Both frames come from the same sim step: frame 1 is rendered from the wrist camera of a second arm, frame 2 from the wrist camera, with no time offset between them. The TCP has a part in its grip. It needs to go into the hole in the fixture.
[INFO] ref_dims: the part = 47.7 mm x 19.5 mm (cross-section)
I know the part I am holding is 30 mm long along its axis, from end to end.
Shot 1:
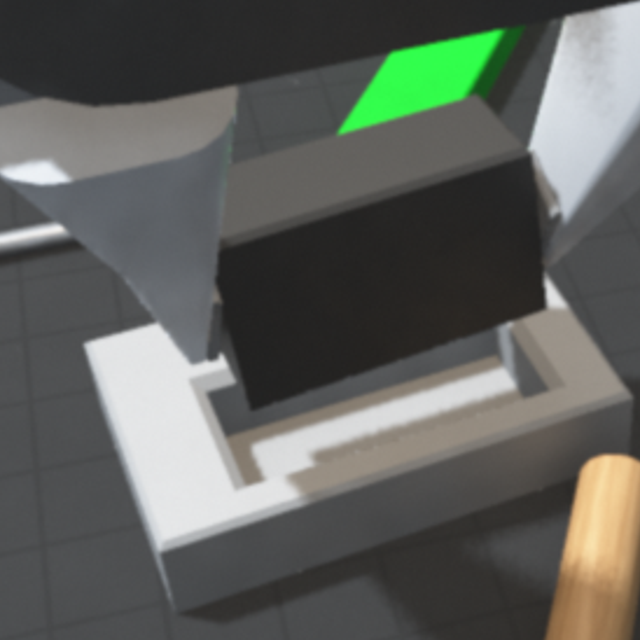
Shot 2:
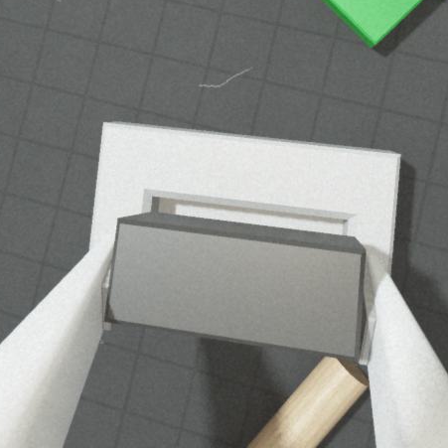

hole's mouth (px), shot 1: (378, 382)
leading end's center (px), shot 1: (382, 328)
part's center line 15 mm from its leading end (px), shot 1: (367, 249)
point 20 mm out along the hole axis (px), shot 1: (370, 288)
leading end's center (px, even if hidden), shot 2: (247, 266)
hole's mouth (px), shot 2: (243, 253)
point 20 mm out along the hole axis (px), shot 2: (238, 274)
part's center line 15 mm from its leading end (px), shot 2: (240, 275)
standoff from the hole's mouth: 11.4 mm
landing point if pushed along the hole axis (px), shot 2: (249, 254)
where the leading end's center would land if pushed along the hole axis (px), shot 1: (387, 380)
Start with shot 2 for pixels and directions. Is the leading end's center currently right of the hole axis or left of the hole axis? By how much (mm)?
1.4 mm right
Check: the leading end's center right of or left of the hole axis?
right
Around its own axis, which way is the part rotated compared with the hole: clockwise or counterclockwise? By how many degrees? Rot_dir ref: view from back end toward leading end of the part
0°
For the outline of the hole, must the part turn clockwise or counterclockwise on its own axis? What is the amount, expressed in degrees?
0°
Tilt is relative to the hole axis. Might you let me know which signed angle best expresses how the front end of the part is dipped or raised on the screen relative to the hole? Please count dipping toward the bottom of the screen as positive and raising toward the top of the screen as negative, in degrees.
+7°
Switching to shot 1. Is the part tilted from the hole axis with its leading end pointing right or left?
right
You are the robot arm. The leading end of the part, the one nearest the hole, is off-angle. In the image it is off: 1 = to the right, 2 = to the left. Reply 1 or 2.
1
